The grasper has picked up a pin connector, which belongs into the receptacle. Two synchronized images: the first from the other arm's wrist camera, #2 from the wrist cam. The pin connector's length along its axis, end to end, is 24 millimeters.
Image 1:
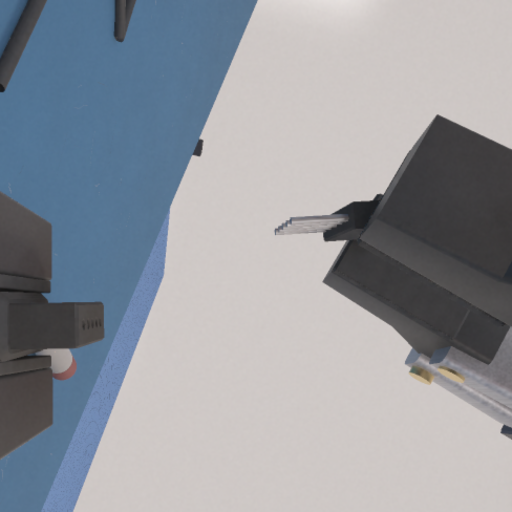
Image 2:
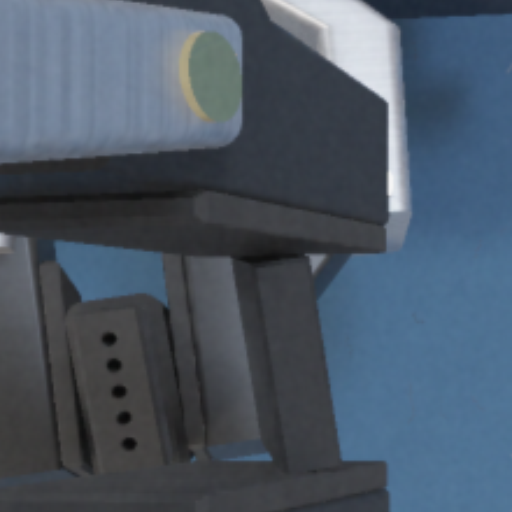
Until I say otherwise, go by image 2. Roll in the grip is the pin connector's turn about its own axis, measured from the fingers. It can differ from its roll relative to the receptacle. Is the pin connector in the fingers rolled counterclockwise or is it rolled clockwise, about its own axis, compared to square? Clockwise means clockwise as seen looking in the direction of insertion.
counterclockwise

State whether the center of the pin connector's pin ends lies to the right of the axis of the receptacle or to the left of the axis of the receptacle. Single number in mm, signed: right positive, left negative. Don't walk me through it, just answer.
+12.3

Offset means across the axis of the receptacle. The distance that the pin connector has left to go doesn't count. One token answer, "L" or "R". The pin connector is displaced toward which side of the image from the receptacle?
R

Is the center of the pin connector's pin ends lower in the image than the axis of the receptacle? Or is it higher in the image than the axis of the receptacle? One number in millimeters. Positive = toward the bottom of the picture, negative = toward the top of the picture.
-4.7

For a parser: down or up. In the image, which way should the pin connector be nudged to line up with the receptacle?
down

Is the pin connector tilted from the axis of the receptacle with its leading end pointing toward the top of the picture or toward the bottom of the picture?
up

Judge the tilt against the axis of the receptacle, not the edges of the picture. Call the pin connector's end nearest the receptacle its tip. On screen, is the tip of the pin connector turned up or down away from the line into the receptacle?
up

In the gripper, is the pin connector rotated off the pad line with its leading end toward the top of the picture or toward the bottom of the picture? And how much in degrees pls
up, 5.5 degrees

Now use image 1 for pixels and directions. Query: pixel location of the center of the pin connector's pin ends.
[282, 226]

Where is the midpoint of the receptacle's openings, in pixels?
[92, 322]

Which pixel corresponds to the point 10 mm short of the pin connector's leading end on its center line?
[351, 222]

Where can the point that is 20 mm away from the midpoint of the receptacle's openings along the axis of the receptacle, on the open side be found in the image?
[233, 320]

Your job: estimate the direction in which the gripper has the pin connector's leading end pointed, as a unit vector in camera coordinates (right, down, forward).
[-0.99, 0.08, -0.15]

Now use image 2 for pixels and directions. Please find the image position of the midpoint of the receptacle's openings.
[119, 391]

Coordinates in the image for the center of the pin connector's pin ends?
[261, 337]

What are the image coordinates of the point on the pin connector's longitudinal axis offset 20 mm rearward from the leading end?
[290, 362]

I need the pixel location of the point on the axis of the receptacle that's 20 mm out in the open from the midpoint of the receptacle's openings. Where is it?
[95, 395]

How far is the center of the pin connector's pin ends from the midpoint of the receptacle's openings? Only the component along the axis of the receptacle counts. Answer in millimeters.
27.0 mm

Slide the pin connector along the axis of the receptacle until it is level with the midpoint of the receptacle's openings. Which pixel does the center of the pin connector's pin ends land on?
[259, 343]

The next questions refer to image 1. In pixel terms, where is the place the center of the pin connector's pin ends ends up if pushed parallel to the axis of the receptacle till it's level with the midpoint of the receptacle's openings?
[86, 229]

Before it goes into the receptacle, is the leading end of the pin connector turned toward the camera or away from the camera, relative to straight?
toward

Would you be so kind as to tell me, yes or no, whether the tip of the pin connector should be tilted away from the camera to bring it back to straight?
Yes
